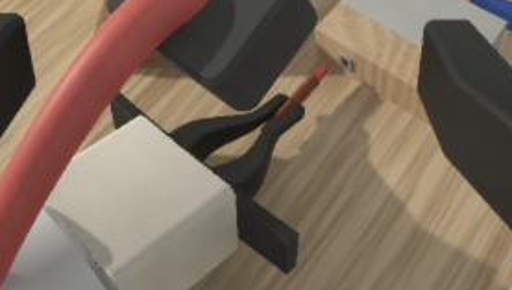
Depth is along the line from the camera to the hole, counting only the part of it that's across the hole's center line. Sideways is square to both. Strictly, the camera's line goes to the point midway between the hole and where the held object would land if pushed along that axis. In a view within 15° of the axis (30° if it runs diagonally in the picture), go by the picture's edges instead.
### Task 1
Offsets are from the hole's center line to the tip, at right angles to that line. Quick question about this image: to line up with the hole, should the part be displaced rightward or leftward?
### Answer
It should be displaced rightward.
